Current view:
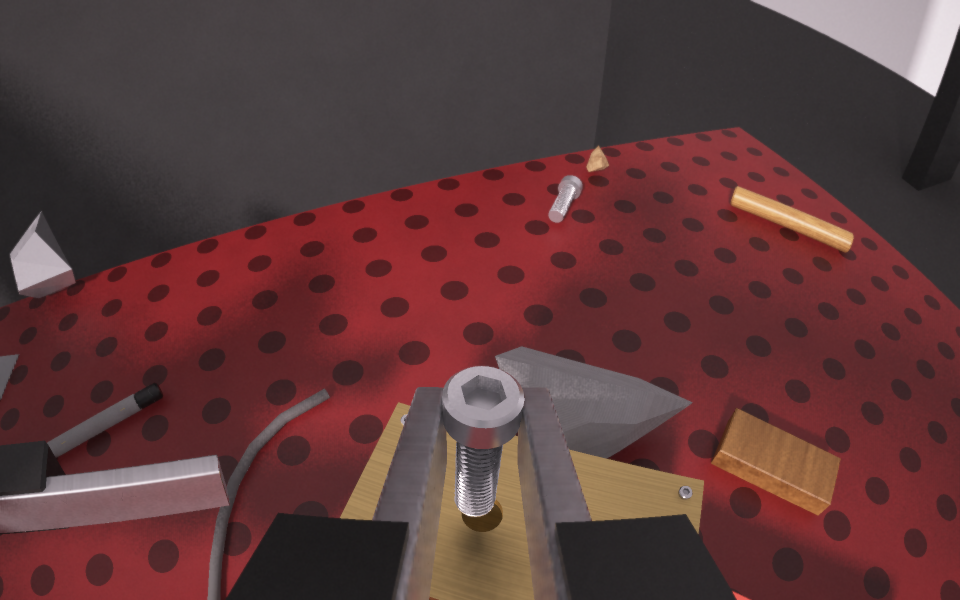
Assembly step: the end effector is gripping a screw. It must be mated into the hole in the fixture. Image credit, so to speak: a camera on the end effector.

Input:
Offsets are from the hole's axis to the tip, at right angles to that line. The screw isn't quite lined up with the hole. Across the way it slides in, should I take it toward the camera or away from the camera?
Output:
away
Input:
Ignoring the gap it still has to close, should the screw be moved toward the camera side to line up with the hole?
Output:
No
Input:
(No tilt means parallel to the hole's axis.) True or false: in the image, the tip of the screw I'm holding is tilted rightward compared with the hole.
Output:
False
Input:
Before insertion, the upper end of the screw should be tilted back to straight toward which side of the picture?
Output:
Left
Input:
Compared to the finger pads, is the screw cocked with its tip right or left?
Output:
left
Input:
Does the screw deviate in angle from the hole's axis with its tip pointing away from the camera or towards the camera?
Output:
towards
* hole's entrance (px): (482, 513)
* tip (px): (474, 500)
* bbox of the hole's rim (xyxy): [461, 494, 503, 532]
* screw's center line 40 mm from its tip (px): (483, 394)
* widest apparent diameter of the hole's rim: 42 px
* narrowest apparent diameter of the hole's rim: 37 px
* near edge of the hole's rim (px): (482, 532)
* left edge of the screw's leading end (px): (455, 499)
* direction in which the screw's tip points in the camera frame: [-0.05, 0.77, 0.63]
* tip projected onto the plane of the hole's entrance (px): (474, 520)
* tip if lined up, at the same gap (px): (482, 492)
